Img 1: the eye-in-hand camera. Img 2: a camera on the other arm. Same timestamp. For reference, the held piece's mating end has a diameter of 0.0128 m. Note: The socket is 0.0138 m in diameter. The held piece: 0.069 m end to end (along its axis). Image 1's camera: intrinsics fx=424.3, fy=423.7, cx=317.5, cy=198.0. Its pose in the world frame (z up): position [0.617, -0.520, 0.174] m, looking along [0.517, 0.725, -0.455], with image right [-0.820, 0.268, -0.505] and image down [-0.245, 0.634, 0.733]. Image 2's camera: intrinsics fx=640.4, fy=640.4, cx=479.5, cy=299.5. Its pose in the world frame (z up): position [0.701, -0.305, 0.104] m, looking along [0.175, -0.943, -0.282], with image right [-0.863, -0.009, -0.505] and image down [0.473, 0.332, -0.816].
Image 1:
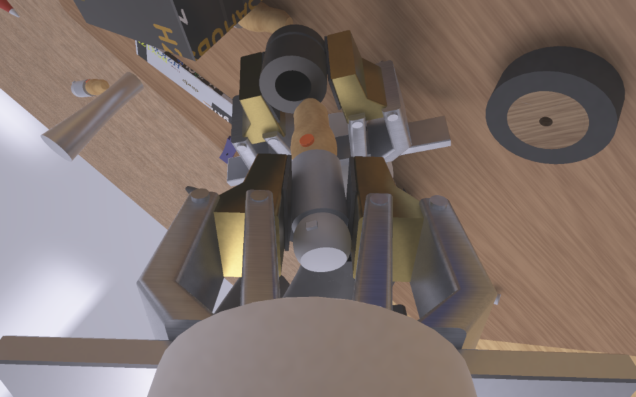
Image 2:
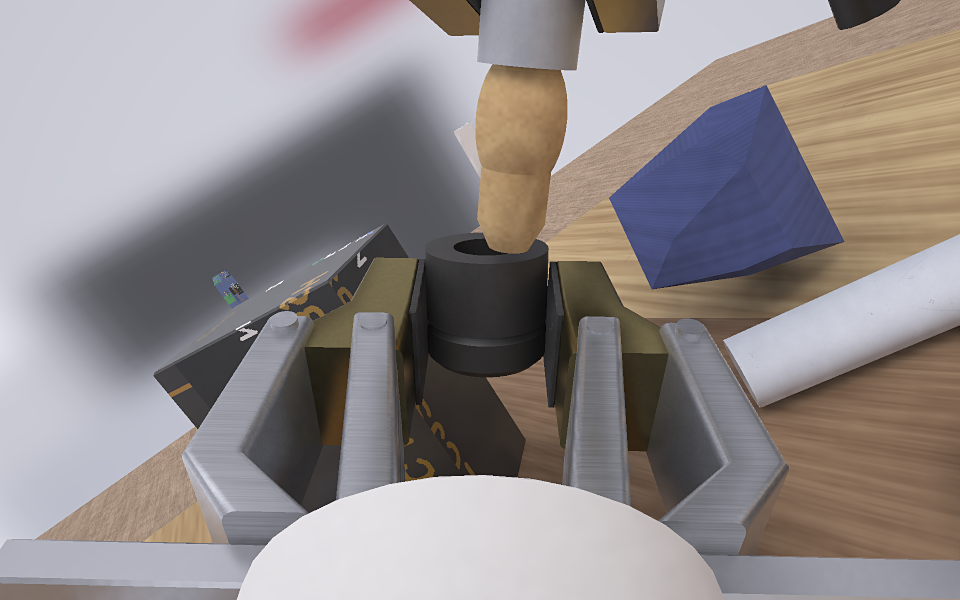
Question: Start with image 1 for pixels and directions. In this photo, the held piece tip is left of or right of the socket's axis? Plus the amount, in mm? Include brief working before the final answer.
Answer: Tip at (310, 106), socket at (293, 86)
Gap along the axis ≈ 2.2 mm
Pushed straight in, it lands at (310, 102)
Its miss has a component of 18.4 px right
Scale that way ≈ 2.62 px/mm
Offset = 18.4 / 2.62 = 7.0 mm
Answer: Right, 7.0 mm
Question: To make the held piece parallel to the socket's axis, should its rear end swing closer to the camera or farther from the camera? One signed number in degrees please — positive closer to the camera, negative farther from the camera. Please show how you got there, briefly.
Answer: Tip at (310, 106)
50 mm back along its center line: (319, 207)
If it were straight, that would be at (304, 205)
The difference has a component of 1.4 px farther from the camera
At about 2.06 px/mm, that's 1.4 / 2.06 = 0.7 mm
Its rear end leans asin(0.7 / 50) = 1° that way, so its tip points closer to the camera
Answer: +1
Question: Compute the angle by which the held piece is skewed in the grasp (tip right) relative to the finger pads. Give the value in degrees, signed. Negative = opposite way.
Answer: -5
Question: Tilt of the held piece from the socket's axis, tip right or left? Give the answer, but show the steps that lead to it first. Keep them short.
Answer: Tip at (310, 106)
50 mm back along its center line: (319, 207)
If it were straight, that would be at (304, 205)
The difference has a component of 15.0 px right
At about 3.23 px/mm, that's 15.0 / 3.23 = 4.6 mm
Its rear end leans asin(4.6 / 50) = 5° that way, so its tip points left
Answer: Left
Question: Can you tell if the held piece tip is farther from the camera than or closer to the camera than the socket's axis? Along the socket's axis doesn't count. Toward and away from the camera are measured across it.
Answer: Farther
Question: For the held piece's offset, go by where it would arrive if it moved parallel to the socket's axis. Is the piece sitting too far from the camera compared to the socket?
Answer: Yes
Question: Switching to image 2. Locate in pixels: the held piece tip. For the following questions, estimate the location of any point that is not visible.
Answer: (508, 247)
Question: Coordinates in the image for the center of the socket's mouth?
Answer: (486, 246)
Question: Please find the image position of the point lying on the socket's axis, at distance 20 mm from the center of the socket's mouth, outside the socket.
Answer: (486, 147)
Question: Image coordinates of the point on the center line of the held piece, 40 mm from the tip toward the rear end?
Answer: (531, 20)
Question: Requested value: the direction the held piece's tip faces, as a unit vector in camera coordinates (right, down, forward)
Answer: [-0.08, 0.92, 0.37]
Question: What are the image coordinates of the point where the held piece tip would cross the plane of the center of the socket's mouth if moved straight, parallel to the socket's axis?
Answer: (508, 258)
